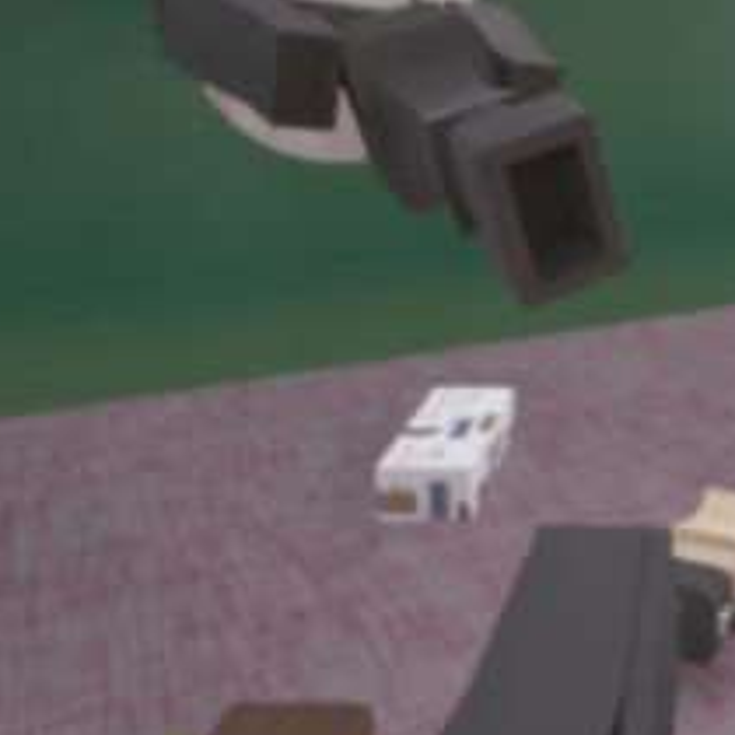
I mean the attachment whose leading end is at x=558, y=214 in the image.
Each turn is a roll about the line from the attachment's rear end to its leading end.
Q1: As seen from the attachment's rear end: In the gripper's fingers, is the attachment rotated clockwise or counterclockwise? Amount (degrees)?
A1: clockwise, 24.8°
